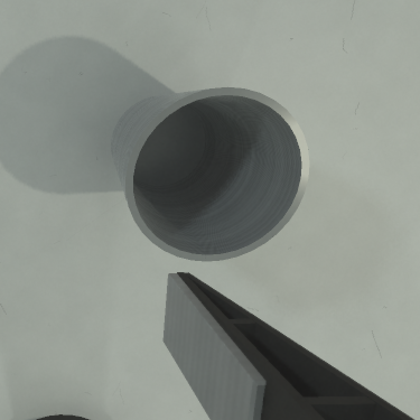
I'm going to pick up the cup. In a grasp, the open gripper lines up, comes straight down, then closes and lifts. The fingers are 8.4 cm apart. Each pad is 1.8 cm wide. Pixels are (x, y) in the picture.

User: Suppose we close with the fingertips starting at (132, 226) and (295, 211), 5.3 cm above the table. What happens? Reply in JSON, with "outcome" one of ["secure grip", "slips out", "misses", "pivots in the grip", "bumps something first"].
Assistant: {"outcome": "bumps something first"}
